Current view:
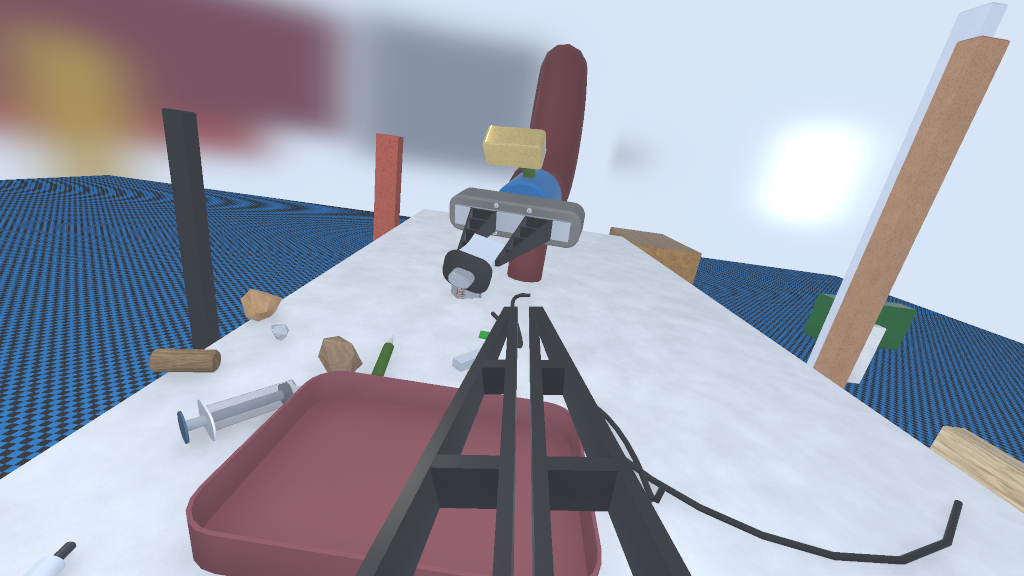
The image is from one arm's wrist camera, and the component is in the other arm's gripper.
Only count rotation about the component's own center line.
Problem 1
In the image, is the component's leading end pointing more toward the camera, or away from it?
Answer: toward
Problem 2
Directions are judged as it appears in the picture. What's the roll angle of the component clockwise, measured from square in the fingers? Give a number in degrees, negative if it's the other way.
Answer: 11
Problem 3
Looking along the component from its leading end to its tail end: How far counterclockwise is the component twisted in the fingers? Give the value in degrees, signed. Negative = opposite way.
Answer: -11
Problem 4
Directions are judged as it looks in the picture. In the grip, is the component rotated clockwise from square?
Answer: yes
